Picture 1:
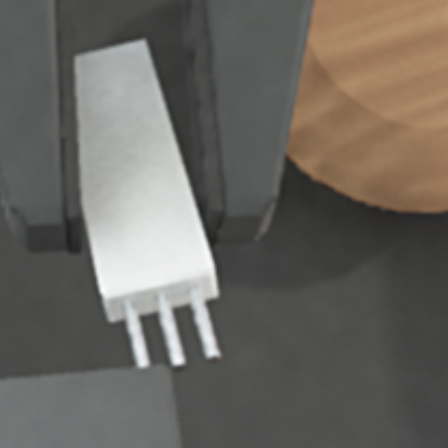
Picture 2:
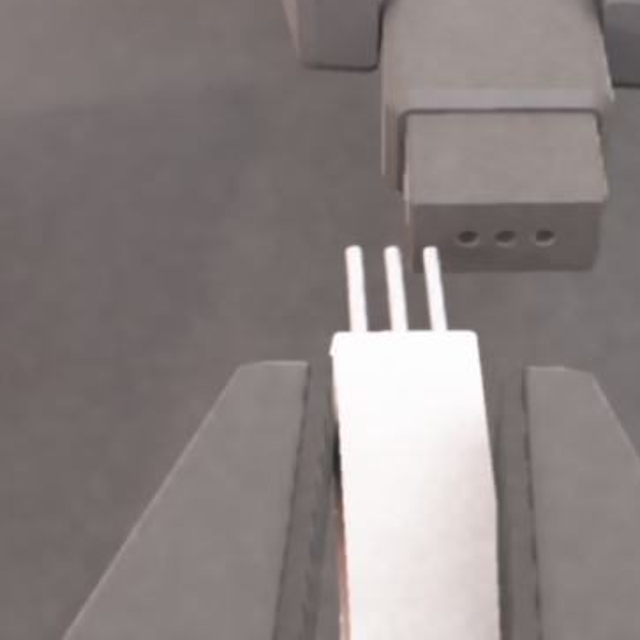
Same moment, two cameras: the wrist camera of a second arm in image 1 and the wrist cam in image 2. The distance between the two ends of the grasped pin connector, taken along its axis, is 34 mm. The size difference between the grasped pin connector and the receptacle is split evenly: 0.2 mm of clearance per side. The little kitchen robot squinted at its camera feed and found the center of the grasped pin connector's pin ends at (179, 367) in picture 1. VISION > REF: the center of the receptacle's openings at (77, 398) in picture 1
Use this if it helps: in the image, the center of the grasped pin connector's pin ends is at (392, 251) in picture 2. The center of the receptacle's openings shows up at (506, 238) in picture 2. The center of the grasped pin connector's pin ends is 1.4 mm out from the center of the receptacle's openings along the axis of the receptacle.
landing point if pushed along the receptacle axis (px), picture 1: (182, 384)
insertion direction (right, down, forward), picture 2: [-0.06, -0.66, 0.75]

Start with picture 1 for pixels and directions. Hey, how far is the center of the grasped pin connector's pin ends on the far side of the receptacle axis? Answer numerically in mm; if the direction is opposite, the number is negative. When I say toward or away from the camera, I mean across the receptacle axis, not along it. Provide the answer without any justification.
0

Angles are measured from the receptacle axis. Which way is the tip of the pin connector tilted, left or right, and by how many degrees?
Right, 4 degrees

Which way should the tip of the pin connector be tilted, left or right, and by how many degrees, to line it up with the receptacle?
Left, 4 degrees
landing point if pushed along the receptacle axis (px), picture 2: (392, 234)

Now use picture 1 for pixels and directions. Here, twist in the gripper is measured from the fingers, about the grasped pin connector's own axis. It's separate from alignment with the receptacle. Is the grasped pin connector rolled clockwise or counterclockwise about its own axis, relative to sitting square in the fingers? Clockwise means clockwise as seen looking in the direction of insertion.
clockwise

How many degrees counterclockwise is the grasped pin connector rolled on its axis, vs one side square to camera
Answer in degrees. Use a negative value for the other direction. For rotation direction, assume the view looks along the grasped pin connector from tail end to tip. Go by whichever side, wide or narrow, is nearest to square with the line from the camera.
2
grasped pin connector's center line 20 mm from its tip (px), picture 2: (419, 562)

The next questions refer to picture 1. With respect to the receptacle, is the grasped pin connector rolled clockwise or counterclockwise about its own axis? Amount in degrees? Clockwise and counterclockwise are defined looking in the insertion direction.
clockwise, 8 degrees
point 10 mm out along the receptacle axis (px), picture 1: (65, 282)
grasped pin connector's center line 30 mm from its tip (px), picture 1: (108, 95)
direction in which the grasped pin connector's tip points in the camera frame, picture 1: [0.17, 0.66, -0.73]

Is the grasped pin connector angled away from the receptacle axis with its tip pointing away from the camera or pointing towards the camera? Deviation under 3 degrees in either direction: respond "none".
towards

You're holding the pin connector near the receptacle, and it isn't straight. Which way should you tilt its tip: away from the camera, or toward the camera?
away
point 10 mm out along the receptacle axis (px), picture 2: (518, 367)

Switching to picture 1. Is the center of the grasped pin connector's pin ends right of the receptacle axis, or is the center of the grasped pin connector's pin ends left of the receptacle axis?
right

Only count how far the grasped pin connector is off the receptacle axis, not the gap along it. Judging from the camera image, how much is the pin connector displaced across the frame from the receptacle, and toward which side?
8 mm toward the right

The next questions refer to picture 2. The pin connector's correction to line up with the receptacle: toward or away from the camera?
Away

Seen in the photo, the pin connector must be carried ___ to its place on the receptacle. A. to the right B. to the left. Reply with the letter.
A

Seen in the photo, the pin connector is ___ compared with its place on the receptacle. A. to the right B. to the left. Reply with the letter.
B

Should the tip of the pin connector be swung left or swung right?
It should be swung right.

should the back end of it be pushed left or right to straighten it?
left
